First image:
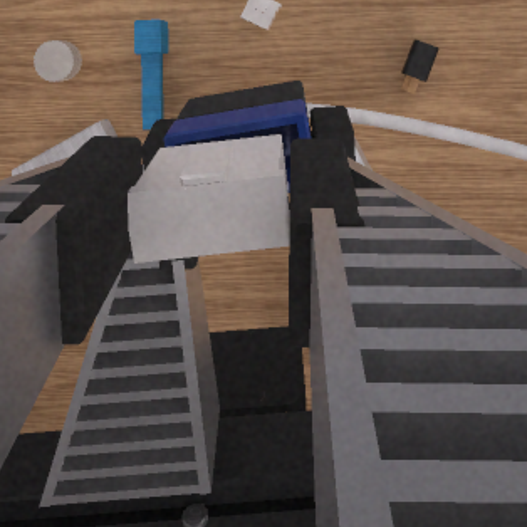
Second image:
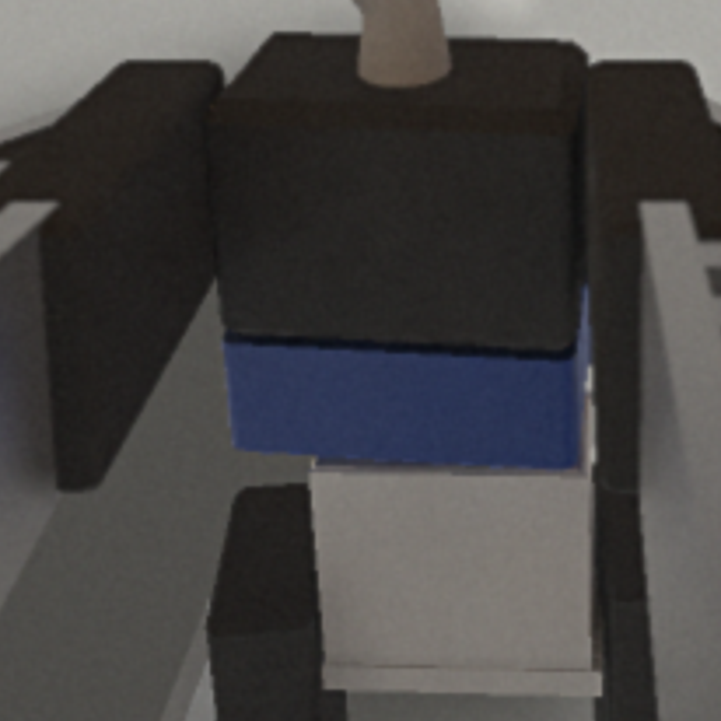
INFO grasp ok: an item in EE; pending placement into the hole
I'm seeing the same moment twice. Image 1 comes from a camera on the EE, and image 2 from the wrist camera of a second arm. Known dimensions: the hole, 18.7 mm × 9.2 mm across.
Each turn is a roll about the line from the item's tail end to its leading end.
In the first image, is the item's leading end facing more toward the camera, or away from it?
Away
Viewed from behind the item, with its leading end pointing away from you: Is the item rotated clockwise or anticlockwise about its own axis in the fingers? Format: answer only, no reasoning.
Anticlockwise
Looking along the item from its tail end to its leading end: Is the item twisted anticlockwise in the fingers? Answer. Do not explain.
Yes
